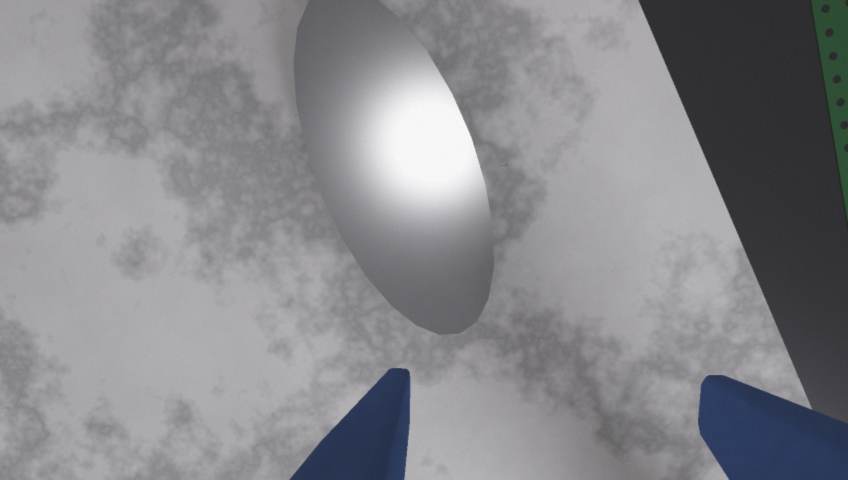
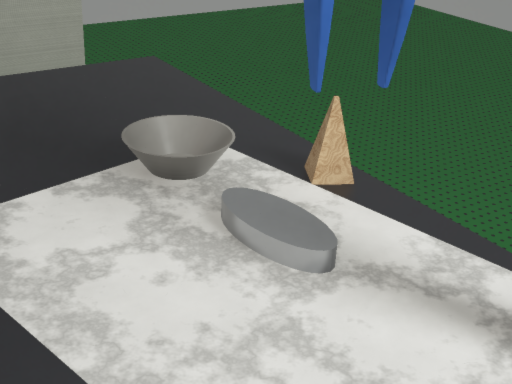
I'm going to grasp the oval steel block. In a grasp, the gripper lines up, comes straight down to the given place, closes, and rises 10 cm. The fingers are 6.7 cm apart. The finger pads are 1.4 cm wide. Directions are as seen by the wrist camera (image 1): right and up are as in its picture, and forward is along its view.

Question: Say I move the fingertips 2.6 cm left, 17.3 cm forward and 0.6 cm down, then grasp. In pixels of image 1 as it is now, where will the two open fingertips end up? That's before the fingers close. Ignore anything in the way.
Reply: (365, 324) and (499, 327)

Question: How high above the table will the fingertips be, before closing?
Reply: 1.8 cm

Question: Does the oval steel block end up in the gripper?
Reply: No.

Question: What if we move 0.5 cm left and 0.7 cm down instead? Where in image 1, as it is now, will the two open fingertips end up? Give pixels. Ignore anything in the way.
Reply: (386, 426) and (675, 433)

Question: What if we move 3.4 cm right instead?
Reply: (555, 397) and (846, 403)
